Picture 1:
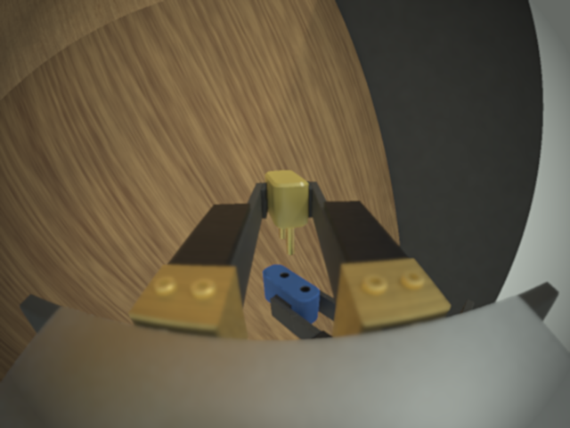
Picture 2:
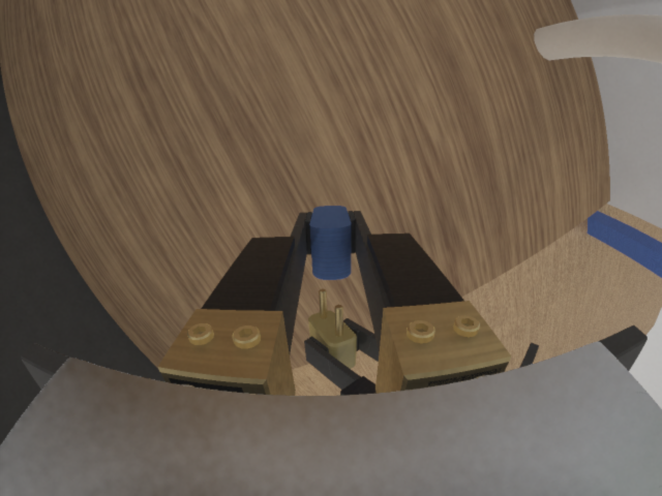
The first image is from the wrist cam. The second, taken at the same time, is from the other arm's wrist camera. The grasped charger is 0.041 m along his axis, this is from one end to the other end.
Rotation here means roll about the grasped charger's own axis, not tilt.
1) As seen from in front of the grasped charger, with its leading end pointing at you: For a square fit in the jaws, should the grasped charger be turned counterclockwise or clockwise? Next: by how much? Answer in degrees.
counterclockwise, 14°
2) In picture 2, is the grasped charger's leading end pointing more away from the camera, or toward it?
toward
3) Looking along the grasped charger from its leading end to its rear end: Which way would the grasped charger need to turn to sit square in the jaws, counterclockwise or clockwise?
counterclockwise
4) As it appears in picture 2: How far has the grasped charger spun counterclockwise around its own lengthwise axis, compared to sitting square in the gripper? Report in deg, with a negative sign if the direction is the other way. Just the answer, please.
-14
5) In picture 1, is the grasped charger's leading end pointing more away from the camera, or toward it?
away
